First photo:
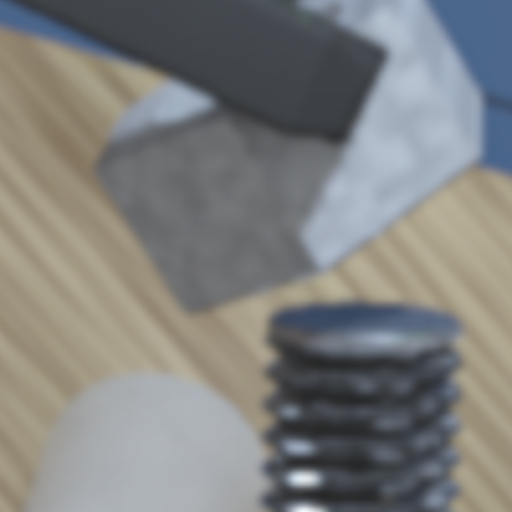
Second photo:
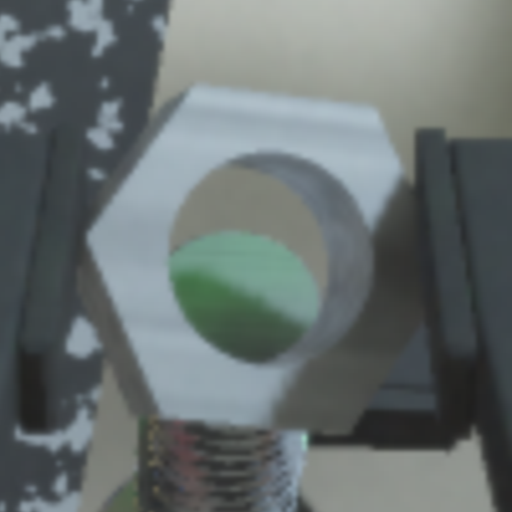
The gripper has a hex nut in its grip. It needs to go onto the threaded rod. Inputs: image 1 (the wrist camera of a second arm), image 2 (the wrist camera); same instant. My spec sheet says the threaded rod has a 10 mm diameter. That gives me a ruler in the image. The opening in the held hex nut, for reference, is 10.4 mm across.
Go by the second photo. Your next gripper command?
Swing the hex nut's tail end 13° to the left and 31° away from the viewer, pivoting on its leading end. Shift the hex nut 1.4 mm away from the viewer. Then push it straight on.
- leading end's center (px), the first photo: [339, 209]
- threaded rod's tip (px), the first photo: [364, 317]
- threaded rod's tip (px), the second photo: [235, 301]
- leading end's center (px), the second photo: [232, 267]
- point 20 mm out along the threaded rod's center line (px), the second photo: [257, 66]
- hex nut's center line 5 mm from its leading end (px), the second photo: [254, 261]
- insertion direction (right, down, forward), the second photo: [-0.06, 0.72, 0.69]
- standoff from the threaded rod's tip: 5.2 mm
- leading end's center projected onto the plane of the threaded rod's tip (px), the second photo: [227, 322]
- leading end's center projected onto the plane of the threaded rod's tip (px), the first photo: [337, 314]
